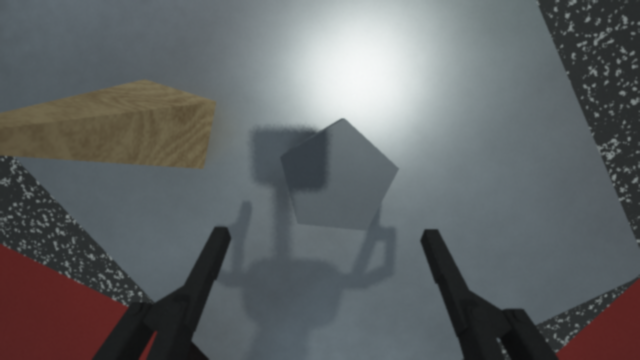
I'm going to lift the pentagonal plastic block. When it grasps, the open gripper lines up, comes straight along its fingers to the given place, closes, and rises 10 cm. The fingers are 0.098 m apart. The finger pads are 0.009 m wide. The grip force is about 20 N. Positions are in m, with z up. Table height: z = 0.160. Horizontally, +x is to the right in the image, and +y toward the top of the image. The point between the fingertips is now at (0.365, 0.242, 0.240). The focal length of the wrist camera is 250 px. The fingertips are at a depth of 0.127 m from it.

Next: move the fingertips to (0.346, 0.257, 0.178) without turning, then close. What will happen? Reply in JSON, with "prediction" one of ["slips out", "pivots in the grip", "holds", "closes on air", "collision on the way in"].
{"prediction": "collision on the way in"}

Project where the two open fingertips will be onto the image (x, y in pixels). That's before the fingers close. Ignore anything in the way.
(233, 175) and (365, 176)

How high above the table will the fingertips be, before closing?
0.018 m

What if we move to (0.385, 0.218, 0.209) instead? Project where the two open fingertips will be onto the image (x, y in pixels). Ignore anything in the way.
(281, 243) and (431, 245)

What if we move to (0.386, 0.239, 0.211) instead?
(280, 216) and (437, 218)

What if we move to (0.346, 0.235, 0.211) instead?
(218, 220) and (373, 222)

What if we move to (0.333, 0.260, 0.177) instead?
(216, 171) and (348, 172)
